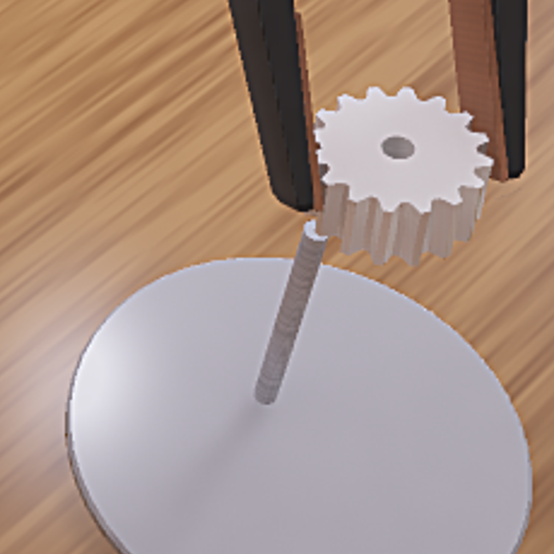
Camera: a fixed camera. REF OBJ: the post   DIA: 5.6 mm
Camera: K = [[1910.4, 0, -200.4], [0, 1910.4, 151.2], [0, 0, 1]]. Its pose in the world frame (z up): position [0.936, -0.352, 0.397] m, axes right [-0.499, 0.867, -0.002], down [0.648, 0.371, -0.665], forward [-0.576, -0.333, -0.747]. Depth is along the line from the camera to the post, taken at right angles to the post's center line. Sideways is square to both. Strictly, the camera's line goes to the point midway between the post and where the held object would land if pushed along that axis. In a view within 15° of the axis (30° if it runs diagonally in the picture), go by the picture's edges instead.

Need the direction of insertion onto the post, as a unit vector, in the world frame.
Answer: [0.00, 0.00, -1.00]

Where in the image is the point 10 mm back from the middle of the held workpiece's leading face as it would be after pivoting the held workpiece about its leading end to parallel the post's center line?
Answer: [400, 168]

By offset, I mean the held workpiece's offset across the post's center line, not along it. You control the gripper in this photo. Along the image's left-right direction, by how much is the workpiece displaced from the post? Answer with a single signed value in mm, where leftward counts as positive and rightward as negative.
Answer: -11.8 mm

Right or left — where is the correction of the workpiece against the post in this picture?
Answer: Left

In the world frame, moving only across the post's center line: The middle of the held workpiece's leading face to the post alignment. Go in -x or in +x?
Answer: -x

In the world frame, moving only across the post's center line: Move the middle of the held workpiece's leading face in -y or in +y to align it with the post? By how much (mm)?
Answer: 12.4 mm -y

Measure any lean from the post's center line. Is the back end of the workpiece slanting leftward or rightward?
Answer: It slants leftward.

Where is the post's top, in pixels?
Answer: [317, 230]

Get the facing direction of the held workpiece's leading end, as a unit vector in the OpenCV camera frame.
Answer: [0.09, 0.71, 0.70]

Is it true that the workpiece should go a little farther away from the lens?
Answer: Yes

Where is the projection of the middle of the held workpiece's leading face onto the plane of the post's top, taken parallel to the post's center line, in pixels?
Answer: [363, 271]

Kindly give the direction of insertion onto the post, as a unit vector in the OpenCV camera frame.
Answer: [0.00, 0.66, 0.75]

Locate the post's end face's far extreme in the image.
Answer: [320, 221]

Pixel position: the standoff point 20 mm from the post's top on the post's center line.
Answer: [336, 168]

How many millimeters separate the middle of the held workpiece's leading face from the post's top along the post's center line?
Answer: 22.8 mm

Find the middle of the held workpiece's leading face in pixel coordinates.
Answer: [388, 201]

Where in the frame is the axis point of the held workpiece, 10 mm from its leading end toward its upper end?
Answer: [394, 166]

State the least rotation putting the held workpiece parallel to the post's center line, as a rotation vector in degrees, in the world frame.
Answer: [-6, 1, 0]
